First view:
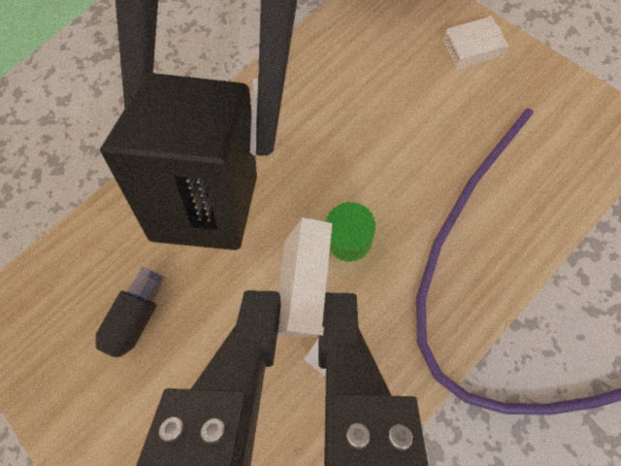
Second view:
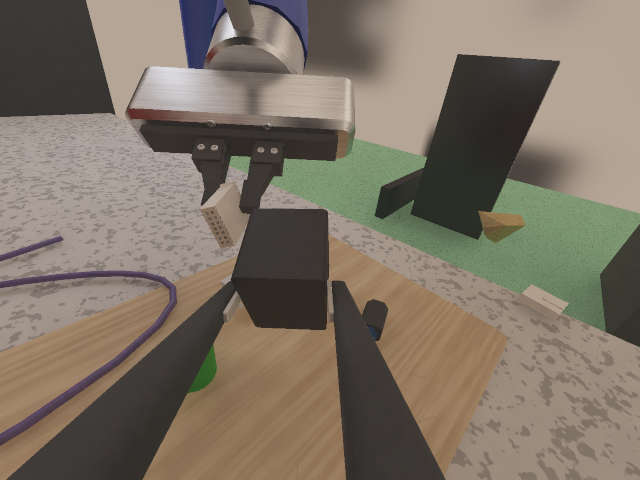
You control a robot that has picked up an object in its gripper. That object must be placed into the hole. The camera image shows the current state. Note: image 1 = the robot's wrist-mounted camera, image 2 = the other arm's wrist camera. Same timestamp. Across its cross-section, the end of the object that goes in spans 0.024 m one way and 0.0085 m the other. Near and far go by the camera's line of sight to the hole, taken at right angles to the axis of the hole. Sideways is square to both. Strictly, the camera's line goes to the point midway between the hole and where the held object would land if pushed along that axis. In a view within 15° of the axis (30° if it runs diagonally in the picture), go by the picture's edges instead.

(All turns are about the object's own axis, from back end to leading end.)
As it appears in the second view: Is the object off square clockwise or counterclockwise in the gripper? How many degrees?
counterclockwise, 17°
